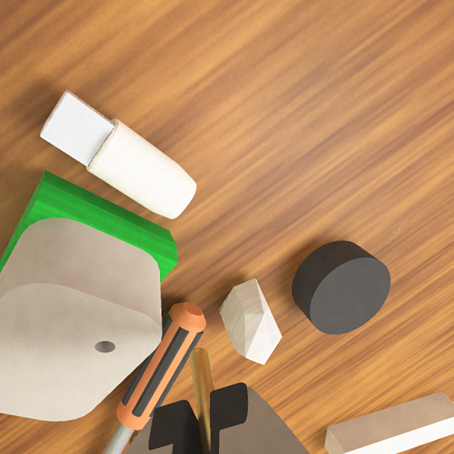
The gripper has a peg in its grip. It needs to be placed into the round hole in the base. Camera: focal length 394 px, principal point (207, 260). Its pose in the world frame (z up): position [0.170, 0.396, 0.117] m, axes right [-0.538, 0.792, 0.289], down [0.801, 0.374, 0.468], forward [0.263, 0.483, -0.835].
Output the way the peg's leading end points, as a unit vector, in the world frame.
[-0.29, -0.04, -0.96]

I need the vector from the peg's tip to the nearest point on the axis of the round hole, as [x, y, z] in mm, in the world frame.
[17.1, -15.9, -5.3]

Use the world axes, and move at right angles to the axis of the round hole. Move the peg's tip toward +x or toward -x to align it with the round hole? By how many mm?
17.1 mm +x

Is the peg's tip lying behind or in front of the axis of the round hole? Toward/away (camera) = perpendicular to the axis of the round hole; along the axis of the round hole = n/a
in front

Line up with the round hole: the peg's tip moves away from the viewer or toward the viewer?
away

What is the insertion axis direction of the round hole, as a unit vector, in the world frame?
[-0.30, 0.00, -0.96]

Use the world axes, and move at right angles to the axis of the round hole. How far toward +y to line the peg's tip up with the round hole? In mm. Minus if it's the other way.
-15.9

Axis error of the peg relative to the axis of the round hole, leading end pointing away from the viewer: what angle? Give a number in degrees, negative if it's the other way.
-1

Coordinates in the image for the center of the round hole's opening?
(105, 347)

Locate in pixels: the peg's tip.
(197, 349)

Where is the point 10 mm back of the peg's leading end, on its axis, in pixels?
(203, 387)

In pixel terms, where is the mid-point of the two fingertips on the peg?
(207, 413)

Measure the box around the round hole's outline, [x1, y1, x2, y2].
[94, 341, 115, 352]

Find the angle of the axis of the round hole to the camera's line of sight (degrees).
55

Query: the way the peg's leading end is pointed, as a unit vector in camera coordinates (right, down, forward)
[-0.15, -0.70, 0.70]

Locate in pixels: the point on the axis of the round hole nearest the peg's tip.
(103, 369)

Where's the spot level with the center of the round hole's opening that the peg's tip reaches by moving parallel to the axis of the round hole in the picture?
(195, 327)

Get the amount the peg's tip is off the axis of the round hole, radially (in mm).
23.9
